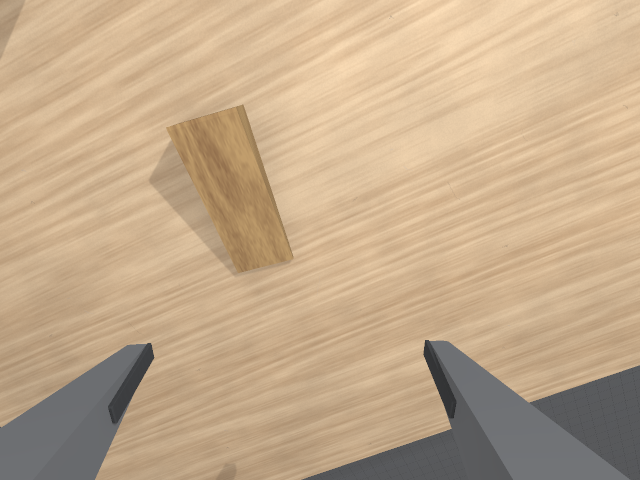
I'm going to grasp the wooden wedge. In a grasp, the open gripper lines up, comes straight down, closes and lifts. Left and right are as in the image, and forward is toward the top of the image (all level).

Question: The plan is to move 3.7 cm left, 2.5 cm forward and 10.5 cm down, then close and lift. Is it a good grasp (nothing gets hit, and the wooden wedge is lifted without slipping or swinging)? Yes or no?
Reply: Yes
